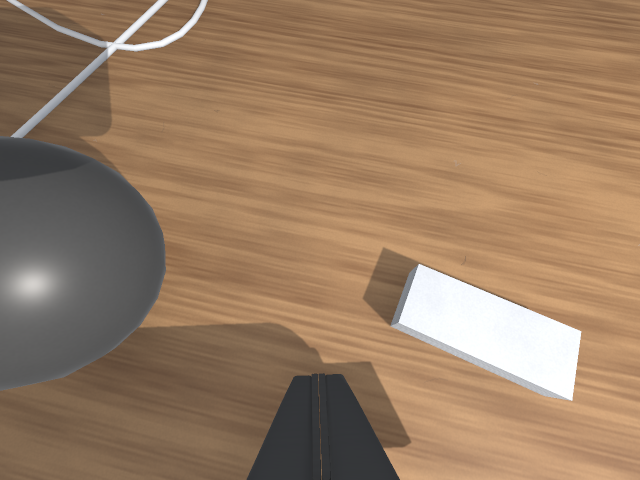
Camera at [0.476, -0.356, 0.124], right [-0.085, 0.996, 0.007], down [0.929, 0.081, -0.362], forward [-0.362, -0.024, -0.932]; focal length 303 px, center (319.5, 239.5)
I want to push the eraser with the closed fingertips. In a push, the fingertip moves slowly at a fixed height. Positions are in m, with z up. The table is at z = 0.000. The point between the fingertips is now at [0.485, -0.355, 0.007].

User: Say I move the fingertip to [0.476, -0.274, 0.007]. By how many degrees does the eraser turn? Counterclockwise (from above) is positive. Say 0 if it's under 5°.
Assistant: 14

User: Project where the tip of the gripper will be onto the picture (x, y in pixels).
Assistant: [548, 377]

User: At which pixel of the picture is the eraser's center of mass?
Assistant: [480, 328]
